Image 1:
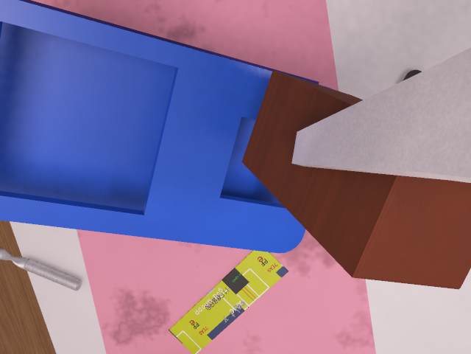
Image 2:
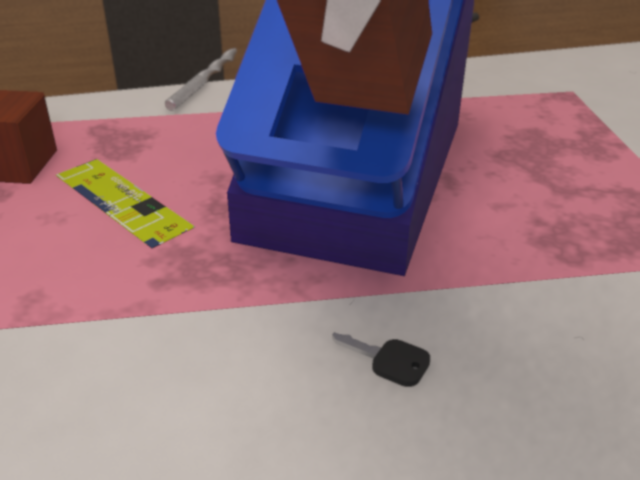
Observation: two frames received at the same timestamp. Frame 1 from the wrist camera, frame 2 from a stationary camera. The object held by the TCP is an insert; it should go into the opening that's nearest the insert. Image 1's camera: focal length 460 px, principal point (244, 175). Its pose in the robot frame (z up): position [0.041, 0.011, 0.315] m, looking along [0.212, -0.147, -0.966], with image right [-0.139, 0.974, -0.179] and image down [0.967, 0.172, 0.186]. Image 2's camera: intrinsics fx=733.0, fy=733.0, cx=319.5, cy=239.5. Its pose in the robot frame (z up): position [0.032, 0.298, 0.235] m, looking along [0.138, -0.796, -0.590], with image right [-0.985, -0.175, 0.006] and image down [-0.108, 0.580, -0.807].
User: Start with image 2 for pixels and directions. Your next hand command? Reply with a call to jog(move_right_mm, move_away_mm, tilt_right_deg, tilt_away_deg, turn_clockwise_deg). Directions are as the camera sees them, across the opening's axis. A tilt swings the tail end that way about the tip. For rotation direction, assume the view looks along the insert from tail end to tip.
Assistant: jog(-24.9, 5.7, 4, 1, -2)
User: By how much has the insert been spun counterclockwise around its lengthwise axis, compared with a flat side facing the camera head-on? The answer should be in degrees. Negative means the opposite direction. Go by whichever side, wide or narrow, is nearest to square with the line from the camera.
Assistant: -26
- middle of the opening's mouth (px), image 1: (268, 165)
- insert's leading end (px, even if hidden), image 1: (296, 127)
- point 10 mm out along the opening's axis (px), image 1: (275, 171)
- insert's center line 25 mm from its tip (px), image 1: (323, 145)
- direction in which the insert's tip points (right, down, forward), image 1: [-0.34, -0.37, 0.87]
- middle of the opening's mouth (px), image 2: (324, 105)
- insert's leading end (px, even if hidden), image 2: (374, 69)
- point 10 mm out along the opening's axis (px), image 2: (321, 92)
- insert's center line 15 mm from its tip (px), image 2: (369, 47)
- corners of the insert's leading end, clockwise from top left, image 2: (344, 28), (429, 37), (407, 113), (319, 101)
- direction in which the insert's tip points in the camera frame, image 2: [0.21, 0.40, 0.89]
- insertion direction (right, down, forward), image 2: [0.14, 0.43, 0.89]
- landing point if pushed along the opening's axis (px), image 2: (378, 105)
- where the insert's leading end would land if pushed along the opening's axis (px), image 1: (274, 116)
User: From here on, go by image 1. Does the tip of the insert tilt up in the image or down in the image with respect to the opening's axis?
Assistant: up
